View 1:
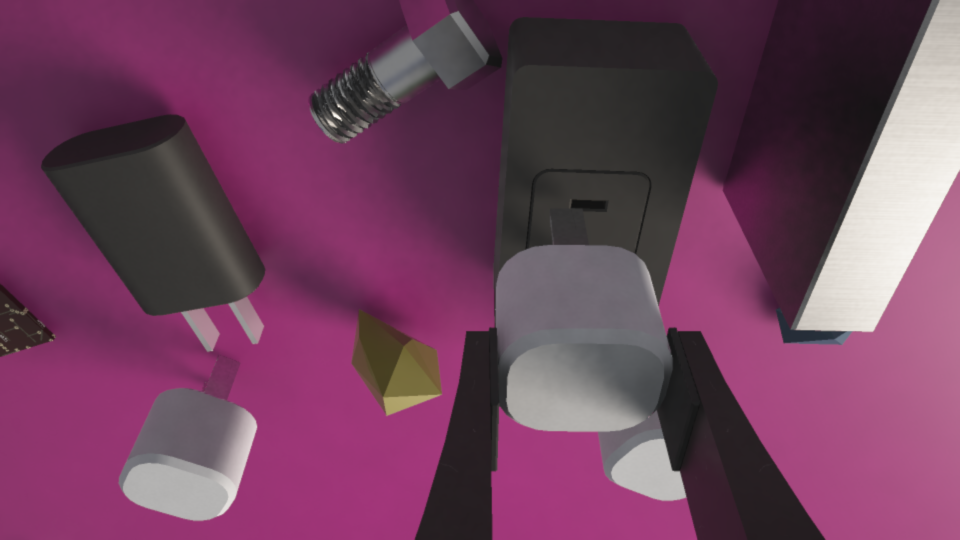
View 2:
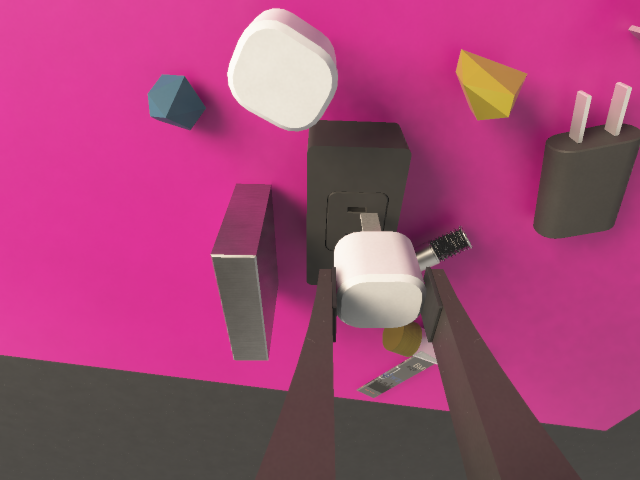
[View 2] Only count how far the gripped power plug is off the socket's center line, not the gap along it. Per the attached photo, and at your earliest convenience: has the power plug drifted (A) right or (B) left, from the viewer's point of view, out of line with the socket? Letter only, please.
A
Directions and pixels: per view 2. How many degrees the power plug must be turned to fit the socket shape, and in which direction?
2.1° clockwise
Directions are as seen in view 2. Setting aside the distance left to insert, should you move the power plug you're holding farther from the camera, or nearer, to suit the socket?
Nearer
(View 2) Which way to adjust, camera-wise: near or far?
Near.
